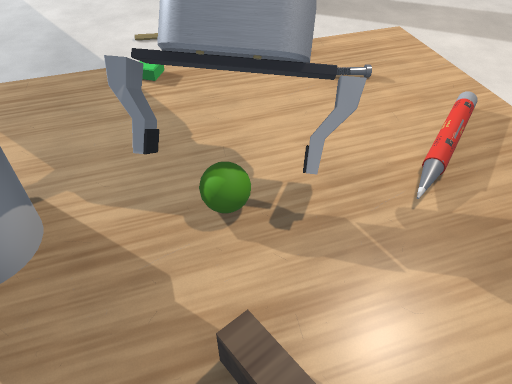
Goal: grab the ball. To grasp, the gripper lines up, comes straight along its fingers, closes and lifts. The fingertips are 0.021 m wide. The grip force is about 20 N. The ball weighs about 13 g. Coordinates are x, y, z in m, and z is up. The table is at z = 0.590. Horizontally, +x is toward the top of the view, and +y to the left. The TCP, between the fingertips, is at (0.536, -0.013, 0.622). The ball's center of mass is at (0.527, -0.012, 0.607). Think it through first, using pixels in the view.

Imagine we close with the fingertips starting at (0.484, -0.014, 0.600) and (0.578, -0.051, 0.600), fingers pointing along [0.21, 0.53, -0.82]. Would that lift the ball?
Open fingertips: (225, 245) and (280, 148)
Their height above the table: 0.010 m
Way in: clear.
The fingers overlap it by 0.011 m from their tips.
They only catch its edge, so the first finger pushes it aside.
Answer: No
